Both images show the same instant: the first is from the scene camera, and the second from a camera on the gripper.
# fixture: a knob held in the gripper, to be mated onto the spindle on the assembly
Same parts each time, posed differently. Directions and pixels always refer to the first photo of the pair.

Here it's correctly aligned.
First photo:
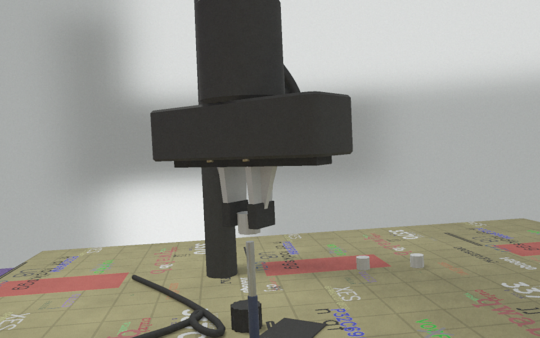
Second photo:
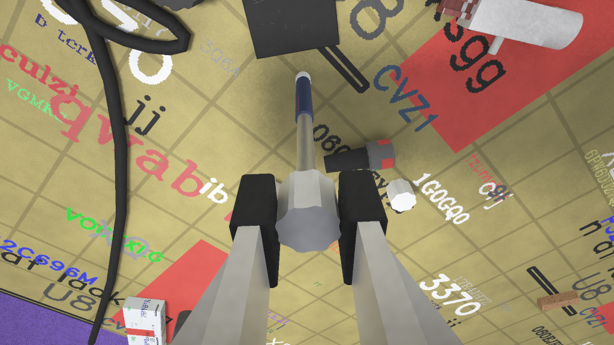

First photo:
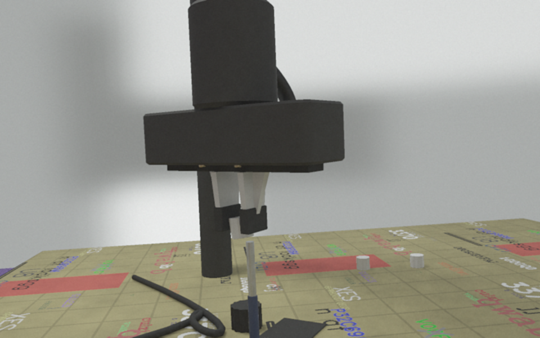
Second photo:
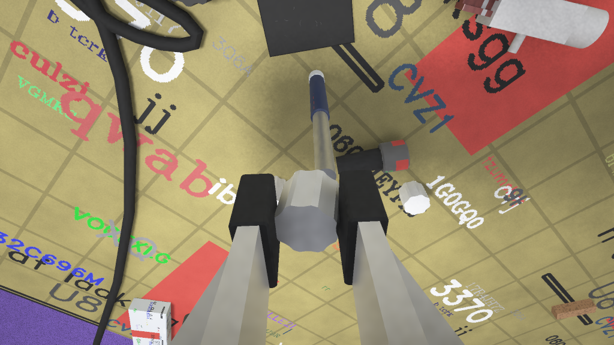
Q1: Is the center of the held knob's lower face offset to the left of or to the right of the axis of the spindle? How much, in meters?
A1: 0.005 m left
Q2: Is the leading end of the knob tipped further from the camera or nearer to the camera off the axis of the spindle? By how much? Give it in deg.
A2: 5° nearer
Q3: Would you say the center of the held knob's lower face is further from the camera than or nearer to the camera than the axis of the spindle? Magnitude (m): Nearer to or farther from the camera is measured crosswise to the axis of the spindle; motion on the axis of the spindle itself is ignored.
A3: 0.001 m further
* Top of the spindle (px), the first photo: (249, 241)
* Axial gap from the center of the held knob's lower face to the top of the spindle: 0.003 m

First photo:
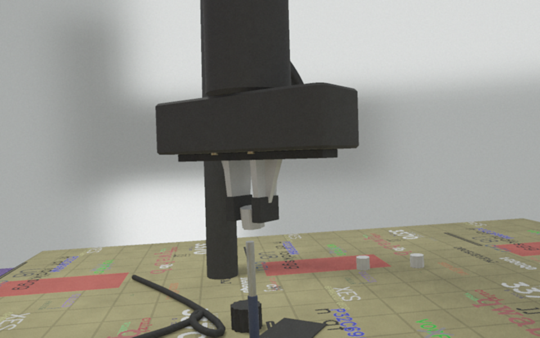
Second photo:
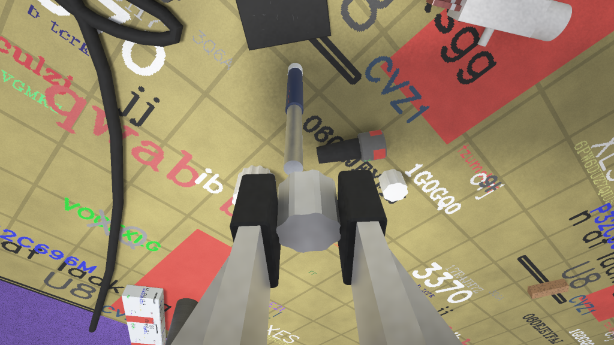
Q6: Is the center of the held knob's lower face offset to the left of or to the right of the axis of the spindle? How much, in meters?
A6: 0.003 m right
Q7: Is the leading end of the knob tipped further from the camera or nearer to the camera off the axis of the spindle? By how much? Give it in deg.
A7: 4° further
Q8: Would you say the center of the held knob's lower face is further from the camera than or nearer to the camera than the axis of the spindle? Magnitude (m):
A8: 0.003 m nearer
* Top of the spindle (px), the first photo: (249, 241)
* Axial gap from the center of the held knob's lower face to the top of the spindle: 0.011 m
